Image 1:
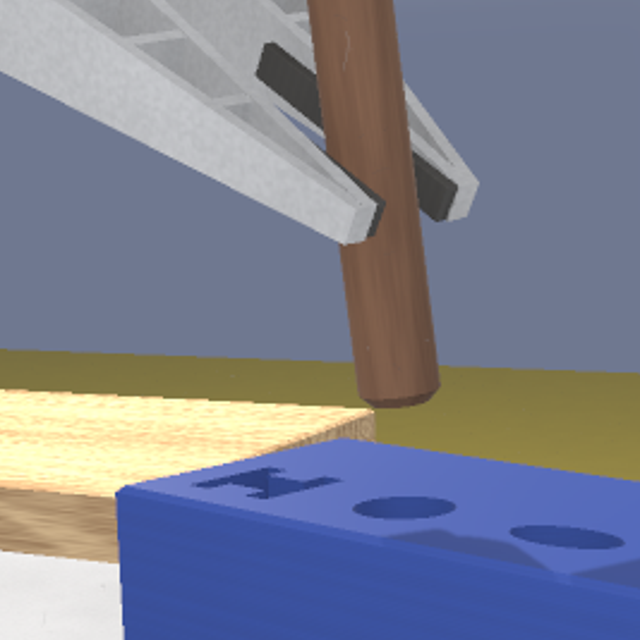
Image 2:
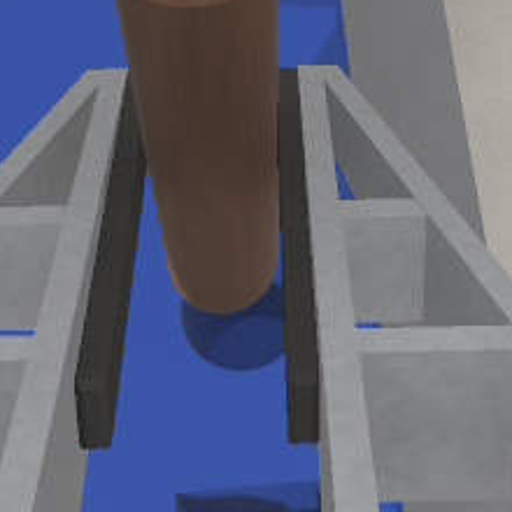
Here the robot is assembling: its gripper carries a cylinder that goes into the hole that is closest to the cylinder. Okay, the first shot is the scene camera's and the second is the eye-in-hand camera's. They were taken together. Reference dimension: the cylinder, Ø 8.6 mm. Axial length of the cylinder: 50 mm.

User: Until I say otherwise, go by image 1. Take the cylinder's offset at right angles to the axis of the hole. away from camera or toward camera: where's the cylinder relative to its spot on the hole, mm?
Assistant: away from camera, 0.8 mm
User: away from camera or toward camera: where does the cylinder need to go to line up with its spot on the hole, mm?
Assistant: toward camera, 0.8 mm
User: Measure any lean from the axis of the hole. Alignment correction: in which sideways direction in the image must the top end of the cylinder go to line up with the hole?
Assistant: Right
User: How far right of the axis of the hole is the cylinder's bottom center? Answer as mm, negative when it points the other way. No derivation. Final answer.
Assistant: 0.0
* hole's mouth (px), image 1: (404, 507)
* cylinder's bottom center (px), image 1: (400, 402)
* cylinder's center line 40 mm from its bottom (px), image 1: (352, 20)
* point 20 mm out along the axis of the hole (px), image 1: (398, 320)
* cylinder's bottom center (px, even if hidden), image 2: (222, 265)
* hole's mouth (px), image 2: (242, 308)
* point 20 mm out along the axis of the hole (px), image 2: (217, 212)
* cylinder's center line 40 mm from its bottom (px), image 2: (199, 17)
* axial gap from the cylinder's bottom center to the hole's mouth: 11.2 mm
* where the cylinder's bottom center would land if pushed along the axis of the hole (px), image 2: (236, 315)
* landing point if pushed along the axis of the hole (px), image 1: (404, 506)
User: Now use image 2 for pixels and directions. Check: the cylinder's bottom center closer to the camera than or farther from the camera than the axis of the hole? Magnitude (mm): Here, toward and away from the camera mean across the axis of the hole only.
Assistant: closer, 0.4 mm
